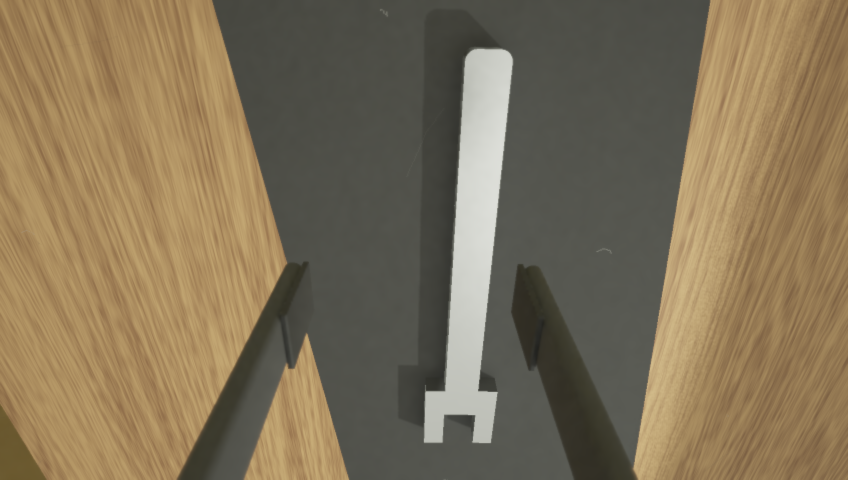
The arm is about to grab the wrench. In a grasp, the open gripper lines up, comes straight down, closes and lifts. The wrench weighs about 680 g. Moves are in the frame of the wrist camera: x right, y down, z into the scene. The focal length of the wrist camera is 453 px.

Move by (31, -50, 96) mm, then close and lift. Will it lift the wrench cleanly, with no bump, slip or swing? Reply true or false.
false
